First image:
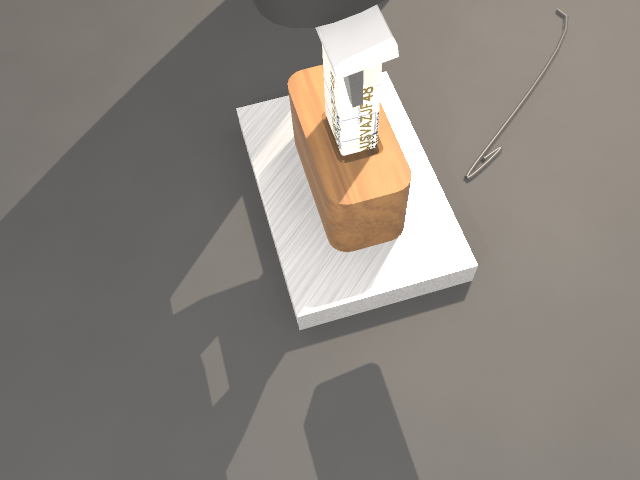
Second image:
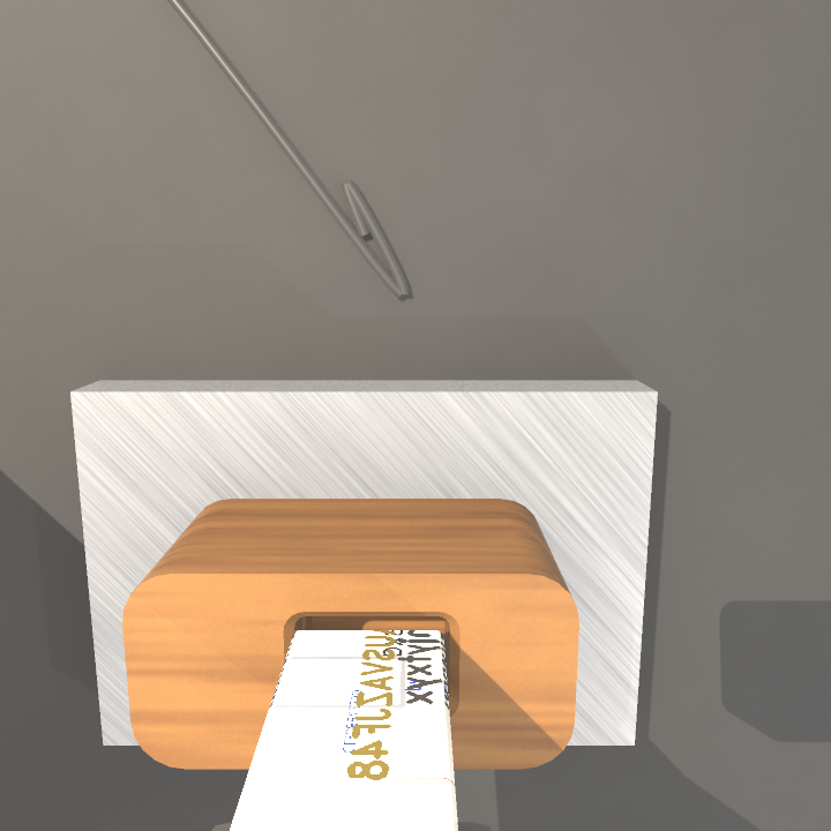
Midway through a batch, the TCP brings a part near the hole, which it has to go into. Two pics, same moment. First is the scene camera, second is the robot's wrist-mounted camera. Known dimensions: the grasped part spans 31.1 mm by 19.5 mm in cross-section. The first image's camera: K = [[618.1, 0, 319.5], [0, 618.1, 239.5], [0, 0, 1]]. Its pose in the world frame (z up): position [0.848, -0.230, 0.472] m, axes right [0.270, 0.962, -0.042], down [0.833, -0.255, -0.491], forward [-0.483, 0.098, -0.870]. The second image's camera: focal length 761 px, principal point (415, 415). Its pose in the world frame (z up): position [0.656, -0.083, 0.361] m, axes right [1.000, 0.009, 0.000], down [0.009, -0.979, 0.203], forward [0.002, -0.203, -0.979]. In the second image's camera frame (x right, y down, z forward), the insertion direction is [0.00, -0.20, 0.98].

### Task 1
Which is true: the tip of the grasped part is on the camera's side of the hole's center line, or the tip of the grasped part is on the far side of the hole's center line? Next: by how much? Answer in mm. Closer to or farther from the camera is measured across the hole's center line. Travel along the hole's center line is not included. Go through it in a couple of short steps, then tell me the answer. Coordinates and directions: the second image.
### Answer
The second image: tip at (368, 672), hole at (372, 667)
The first image: tip at (350, 129), hole at (351, 132)
Let g be the gap along the axis, d the offset away from the second image's camera, and s the offset to the right in the second image
s ≈ -0.6 mm
In the second image it looks 1.2 mm out along the axis: 0.5 g + 0.86 d = 1.2
In the first image it looks 1.4 mm out along the axis: 0.63 g - 0.15 d - 0.76 s = 1.4
Solving: g = 1.6 mm, d = 0.5 mm
=> Far side, 0.5 mm

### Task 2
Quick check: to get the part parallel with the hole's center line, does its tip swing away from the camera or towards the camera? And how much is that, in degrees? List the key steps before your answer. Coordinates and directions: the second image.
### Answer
If it were straight, the part would be seen about 31° from end-on
It's seen about 31° from end-on
Its rear end leans 31 - 31 = 0°
=> 0°

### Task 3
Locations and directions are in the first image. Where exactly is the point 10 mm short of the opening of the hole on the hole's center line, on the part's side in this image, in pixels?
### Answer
(351, 119)

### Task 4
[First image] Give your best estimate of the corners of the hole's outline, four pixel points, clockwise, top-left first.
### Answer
(323, 114), (361, 104), (380, 150), (341, 160)

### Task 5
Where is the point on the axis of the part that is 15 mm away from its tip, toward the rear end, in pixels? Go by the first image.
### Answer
(350, 110)

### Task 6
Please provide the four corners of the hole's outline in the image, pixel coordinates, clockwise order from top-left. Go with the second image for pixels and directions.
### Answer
(292, 620), (450, 620), (449, 712), (295, 712)

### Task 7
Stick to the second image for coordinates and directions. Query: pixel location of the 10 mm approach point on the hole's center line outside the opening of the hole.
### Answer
(369, 693)

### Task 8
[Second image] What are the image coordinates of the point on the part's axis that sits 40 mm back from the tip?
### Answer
(353, 809)

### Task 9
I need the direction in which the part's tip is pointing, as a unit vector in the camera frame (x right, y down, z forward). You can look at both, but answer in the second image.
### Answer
[0.00, -0.20, 0.98]

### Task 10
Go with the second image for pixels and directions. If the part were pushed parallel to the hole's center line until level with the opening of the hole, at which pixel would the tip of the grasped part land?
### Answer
(369, 668)

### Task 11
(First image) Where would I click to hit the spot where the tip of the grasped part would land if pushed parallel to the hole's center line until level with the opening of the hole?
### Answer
(350, 131)
